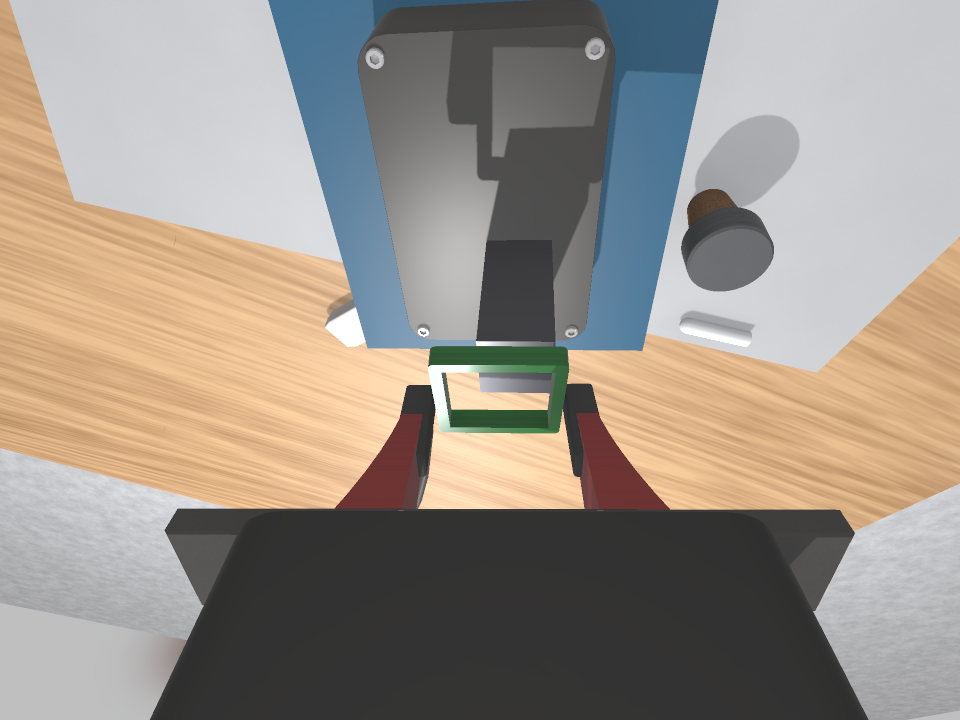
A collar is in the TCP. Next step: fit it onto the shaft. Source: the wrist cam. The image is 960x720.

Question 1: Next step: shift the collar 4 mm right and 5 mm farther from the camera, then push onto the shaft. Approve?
No. Tilt the collar's tail end 2° left and 8° closer to the camera, pivoting on its leading end. Then make that move, and push it straight on.
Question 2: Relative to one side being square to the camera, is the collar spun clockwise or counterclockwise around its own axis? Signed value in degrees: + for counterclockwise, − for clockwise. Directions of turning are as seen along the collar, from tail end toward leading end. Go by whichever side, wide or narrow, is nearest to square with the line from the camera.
1
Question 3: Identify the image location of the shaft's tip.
(515, 368)
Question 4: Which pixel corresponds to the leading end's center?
(498, 383)
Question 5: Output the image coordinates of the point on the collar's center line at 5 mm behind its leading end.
(498, 399)
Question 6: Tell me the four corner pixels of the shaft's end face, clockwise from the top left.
(476, 341), (555, 341), (552, 393), (480, 392)
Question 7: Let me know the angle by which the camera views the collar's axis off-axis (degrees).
57
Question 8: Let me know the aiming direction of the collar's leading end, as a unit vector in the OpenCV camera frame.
[0.04, -0.81, 0.59]
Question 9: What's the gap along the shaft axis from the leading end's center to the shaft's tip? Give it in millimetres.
11 mm
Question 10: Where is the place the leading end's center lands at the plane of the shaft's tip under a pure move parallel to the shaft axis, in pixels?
(500, 354)
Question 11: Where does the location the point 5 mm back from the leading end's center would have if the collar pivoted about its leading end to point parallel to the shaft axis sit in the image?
(497, 398)
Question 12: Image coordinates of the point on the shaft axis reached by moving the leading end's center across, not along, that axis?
(515, 397)
